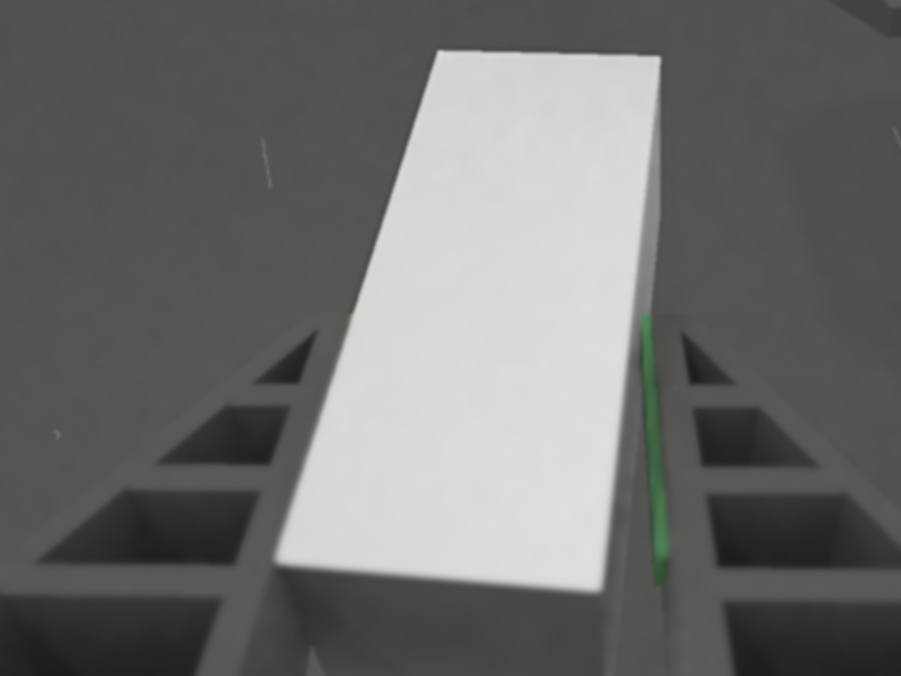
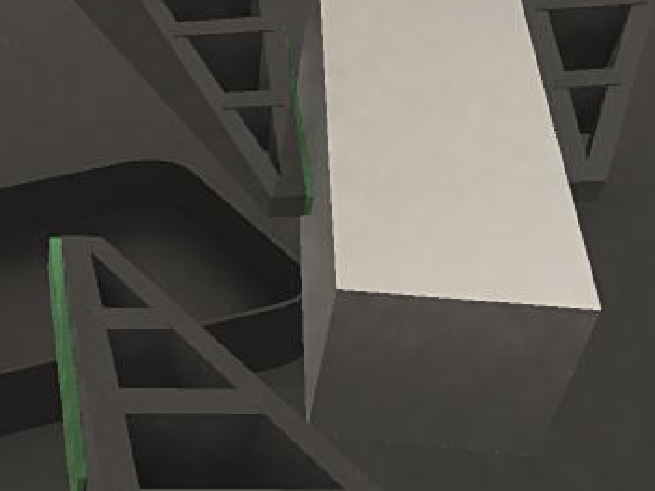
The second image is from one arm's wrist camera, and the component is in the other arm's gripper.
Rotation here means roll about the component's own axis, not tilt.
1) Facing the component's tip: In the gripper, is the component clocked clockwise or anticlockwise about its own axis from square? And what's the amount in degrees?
3° clockwise

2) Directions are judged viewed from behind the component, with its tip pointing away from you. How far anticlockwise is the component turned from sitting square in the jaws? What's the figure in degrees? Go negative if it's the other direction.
3
